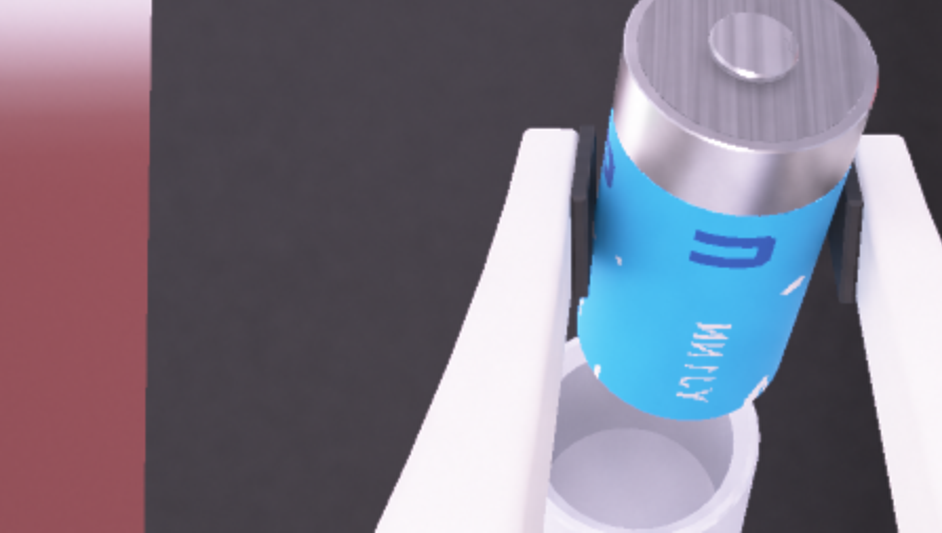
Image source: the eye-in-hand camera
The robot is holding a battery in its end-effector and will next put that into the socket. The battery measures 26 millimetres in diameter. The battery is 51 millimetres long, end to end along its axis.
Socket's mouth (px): x=636, y=428
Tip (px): x=680, y=328
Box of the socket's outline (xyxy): [536, 343, 734, 521]
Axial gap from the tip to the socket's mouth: 21.4 mm
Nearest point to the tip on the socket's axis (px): x=646, y=337
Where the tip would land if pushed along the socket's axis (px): x=668, y=418

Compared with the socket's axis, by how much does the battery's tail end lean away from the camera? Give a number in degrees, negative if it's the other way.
0

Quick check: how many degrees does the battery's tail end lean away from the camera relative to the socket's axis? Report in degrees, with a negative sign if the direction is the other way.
0

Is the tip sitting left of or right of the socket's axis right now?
Right

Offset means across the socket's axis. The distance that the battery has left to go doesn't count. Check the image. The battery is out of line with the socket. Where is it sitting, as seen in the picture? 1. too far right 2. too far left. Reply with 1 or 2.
1

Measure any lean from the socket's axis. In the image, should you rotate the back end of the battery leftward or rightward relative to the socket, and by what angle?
Leftward, 4°

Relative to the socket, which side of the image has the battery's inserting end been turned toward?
Left

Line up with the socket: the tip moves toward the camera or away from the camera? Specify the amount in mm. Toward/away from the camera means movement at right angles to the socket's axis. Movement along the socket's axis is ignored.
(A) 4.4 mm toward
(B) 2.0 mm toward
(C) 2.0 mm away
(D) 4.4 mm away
B
